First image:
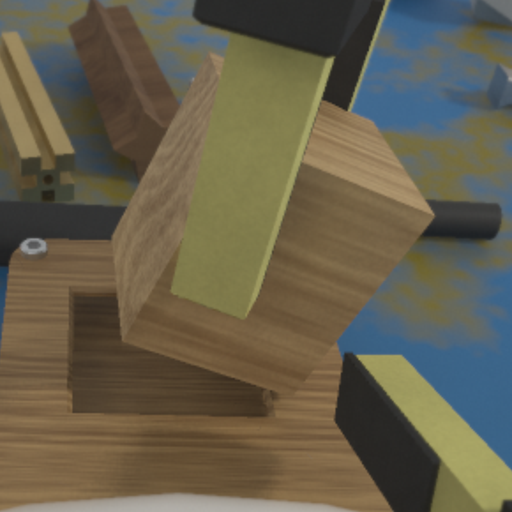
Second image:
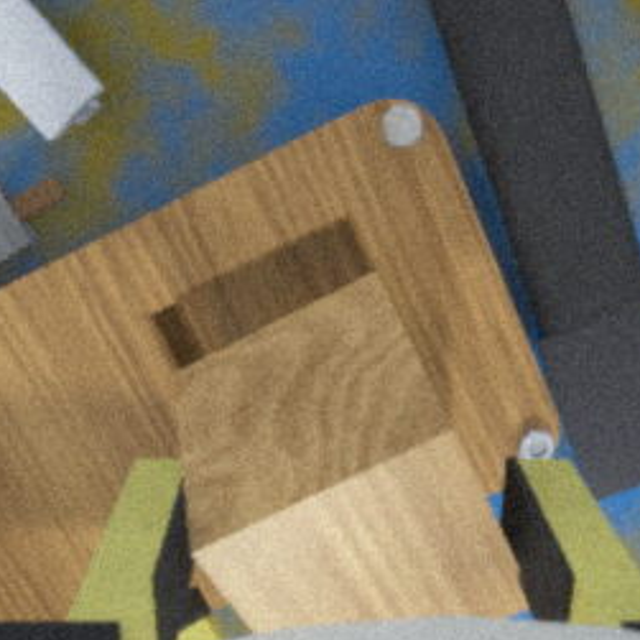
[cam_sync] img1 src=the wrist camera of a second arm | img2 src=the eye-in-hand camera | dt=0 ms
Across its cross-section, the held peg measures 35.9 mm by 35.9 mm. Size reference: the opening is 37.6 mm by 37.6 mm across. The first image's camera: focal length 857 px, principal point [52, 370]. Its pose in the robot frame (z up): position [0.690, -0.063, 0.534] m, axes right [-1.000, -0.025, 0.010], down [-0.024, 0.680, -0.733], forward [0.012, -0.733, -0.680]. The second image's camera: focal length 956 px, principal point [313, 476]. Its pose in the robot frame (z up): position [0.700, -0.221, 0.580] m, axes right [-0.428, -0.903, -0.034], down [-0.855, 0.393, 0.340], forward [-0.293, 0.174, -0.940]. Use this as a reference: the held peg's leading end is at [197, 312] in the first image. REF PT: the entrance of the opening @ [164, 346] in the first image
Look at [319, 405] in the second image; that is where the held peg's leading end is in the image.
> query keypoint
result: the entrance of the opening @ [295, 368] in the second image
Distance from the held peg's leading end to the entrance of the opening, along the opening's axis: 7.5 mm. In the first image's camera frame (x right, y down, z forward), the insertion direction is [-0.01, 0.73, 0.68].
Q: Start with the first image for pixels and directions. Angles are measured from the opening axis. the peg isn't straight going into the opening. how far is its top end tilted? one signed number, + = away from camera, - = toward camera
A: +7°
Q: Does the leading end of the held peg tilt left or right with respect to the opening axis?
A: left
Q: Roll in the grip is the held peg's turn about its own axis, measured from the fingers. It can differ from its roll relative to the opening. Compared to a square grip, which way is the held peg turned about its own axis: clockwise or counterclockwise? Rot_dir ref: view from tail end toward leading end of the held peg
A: counterclockwise
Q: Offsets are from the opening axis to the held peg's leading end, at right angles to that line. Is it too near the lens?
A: No
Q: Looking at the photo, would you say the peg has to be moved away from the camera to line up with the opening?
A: No
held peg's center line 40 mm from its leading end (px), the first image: [306, 141]
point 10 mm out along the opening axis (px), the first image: [169, 308]
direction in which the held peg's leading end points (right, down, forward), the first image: [-0.38, 0.71, 0.60]
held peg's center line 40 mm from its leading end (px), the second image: [371, 568]
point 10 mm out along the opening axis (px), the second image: [292, 382]
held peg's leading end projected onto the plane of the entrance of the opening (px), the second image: [320, 394]
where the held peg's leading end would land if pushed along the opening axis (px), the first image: [192, 340]
